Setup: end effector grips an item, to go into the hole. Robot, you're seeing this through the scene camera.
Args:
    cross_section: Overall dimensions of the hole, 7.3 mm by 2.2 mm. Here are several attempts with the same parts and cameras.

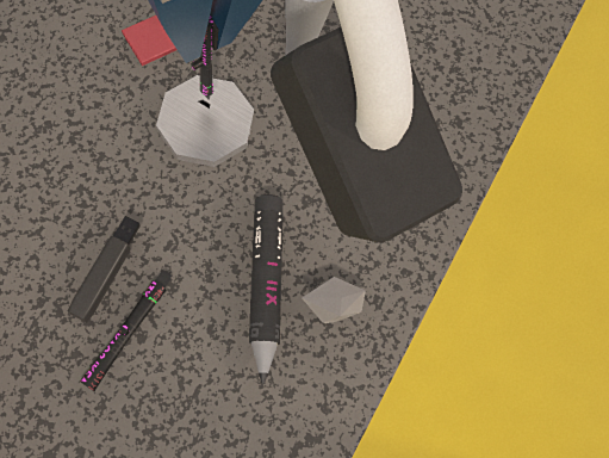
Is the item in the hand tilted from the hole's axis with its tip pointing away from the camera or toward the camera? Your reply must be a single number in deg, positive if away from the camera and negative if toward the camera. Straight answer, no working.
0

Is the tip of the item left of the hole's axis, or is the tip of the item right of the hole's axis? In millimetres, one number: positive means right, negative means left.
1
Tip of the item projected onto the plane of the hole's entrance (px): (207, 105)

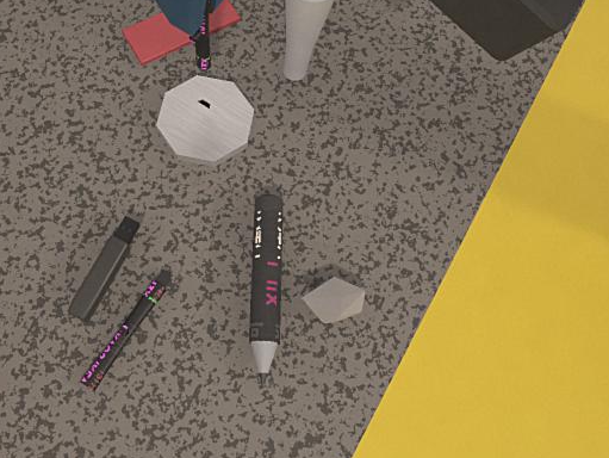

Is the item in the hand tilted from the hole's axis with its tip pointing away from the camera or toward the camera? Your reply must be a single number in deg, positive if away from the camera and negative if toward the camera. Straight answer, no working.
0

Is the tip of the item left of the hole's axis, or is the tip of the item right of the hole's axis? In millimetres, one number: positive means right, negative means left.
0
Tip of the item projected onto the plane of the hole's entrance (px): (204, 103)

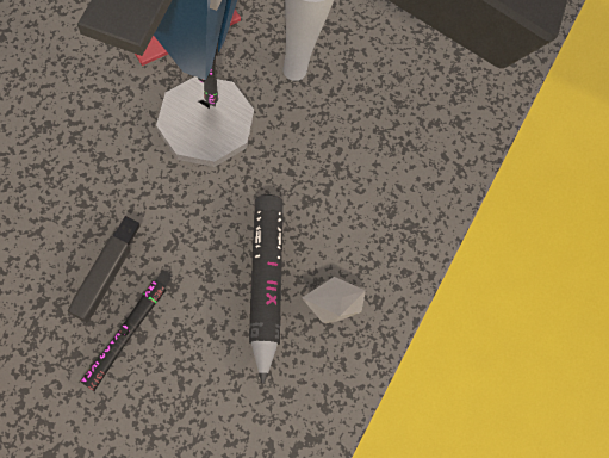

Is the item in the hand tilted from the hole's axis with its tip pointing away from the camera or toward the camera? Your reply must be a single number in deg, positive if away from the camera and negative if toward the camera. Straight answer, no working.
1

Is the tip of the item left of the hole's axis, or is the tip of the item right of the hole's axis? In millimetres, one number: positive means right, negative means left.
3
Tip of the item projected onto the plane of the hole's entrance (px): (211, 106)

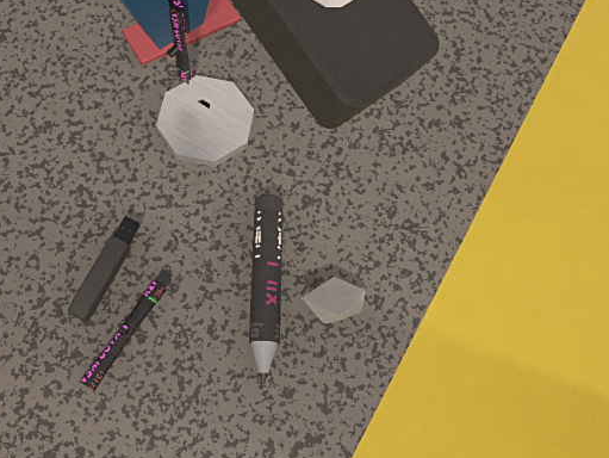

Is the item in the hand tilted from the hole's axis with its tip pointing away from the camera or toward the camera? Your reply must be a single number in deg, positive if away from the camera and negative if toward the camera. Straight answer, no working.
2

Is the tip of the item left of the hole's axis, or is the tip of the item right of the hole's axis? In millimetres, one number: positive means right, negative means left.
-9
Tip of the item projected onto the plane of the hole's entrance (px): (187, 96)

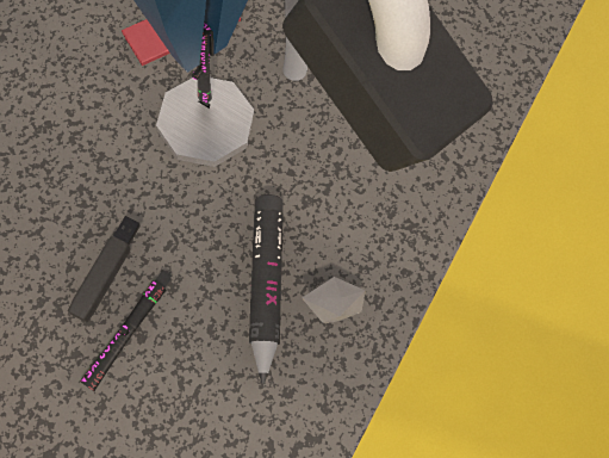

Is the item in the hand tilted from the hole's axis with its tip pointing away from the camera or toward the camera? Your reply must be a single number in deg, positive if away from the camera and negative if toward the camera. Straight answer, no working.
0

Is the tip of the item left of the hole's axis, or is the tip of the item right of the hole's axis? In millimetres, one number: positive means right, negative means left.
0
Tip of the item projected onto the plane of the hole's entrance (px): (204, 103)

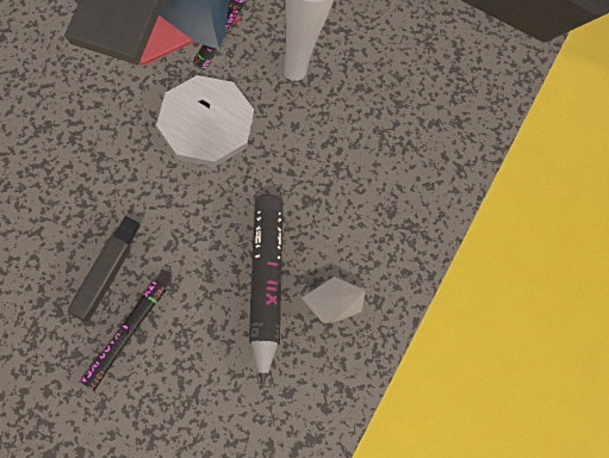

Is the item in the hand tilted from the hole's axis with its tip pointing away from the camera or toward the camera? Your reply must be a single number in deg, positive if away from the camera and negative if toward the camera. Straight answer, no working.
9

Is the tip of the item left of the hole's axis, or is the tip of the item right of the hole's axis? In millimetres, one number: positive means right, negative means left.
-2
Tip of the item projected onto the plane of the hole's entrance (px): (200, 97)

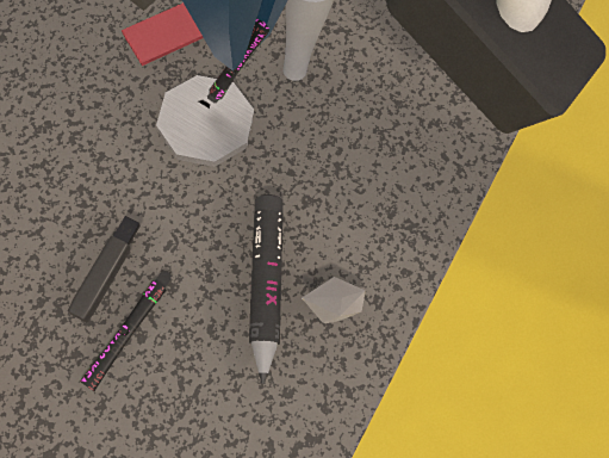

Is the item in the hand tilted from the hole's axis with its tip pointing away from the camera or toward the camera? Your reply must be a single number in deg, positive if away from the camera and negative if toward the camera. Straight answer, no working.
-1

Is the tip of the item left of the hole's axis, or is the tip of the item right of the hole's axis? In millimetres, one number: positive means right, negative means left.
3
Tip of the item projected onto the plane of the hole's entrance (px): (211, 107)

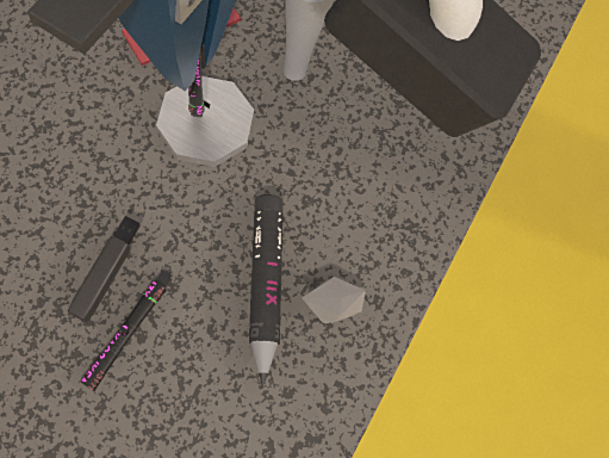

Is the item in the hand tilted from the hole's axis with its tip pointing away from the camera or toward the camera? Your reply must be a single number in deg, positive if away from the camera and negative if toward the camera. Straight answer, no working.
0

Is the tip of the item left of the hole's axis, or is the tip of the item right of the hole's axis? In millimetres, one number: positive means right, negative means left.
-4
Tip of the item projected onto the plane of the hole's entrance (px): (197, 116)
